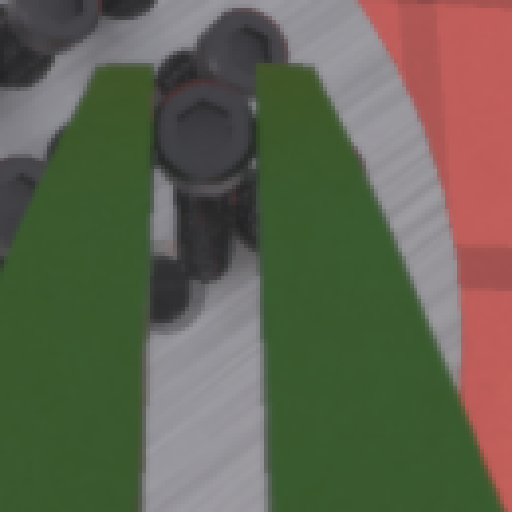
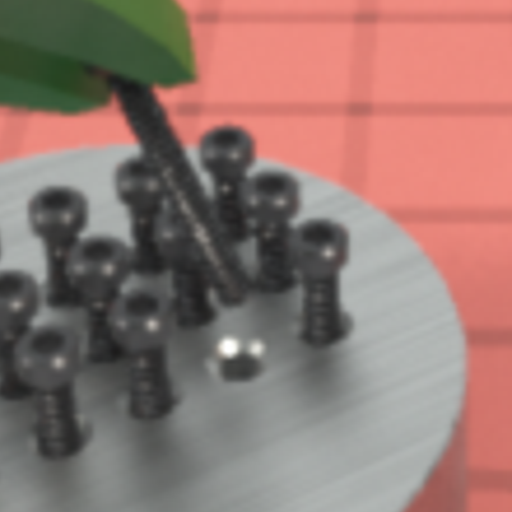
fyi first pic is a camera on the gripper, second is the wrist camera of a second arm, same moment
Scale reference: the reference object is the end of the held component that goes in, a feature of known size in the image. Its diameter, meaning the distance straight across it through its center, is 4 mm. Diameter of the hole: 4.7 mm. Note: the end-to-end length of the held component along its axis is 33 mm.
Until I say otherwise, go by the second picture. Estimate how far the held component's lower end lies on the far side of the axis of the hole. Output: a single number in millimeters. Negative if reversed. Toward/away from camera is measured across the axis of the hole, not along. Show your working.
The second picture: tip at (238, 296), hole at (238, 361)
The first picture: tip at (204, 254), hole at (163, 286)
Let g be the gap along the axis, d the offset away from the second picture's camera, and s the offset to the right in the second picture
s ≈ 0.4 mm
In the second picture it looks 6.3 mm out along the axis: 0.75 g + 0.66 d = 6.3
In the first picture it looks -0.3 mm across the axis (down is positive): -0.92 d + 0.38 s = -0.3
Solving: g = 8.0 mm, d = 0.5 mm
Answer: 0.5
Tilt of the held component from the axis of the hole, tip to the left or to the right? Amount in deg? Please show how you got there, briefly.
Tip at (238, 296)
20 mm back along its center line: (157, 139)
If it were straight, that would be at (225, 131)
The difference has a component of 68.7 px to the left
At about 10.64 px/mm, that's 68.7 / 10.64 = 6.5 mm
Its back end leans asin(6.5 / 20) = 19° that way, so its tip points to the right
Answer: Right, 19 deg
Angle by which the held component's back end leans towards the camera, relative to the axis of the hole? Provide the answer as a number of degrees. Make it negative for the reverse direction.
-4
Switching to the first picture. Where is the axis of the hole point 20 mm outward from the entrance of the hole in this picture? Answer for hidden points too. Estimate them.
(261, 224)
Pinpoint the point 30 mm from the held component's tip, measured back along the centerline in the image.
(204, 141)
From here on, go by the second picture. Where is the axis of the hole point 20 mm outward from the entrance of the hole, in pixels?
(226, 201)
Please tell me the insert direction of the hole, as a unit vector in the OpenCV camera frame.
[0.03, 0.86, 0.51]
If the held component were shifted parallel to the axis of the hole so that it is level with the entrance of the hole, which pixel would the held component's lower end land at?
(242, 357)
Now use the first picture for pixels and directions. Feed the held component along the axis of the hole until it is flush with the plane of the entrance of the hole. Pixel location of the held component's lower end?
(168, 277)
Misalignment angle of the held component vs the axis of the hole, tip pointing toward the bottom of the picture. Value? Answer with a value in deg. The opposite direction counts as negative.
0
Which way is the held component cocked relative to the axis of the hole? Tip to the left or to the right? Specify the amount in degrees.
Right, 19 deg
